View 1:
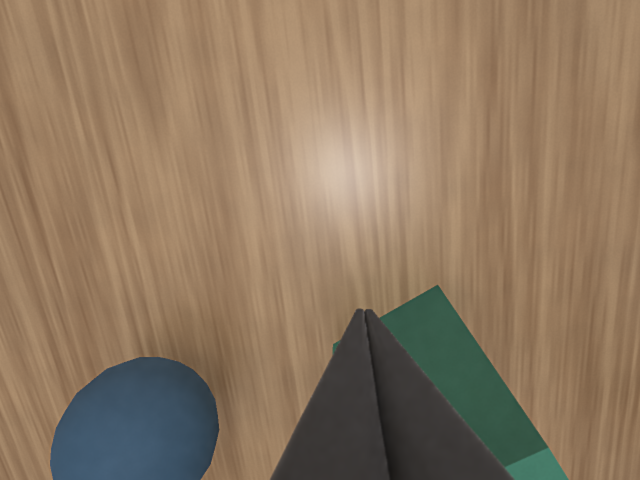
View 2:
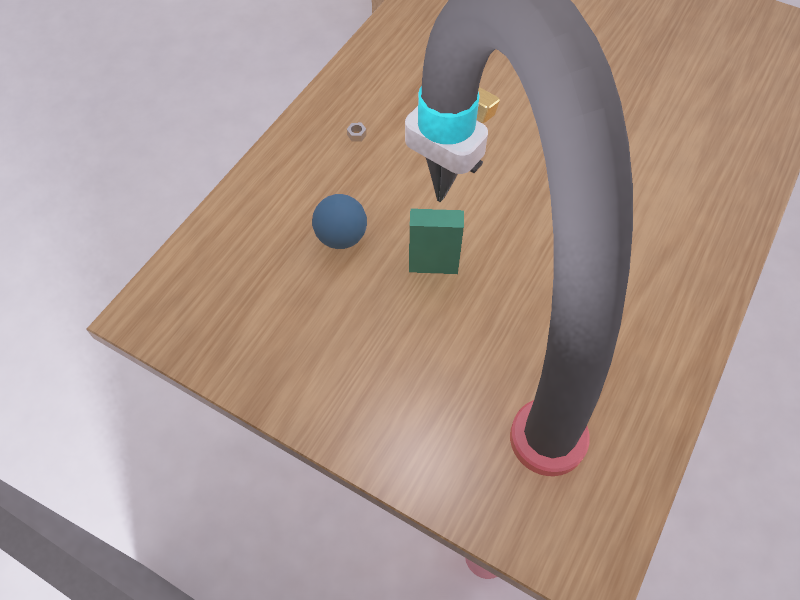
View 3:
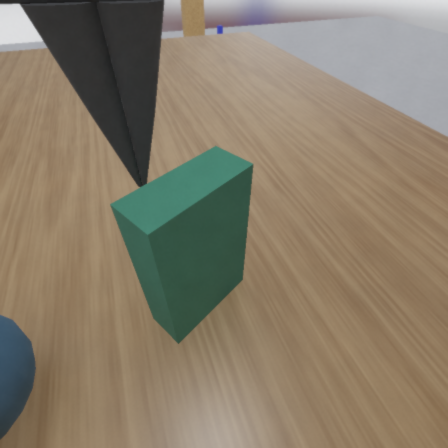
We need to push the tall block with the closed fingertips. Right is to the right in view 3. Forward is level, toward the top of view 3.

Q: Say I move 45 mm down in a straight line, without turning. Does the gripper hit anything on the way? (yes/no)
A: no
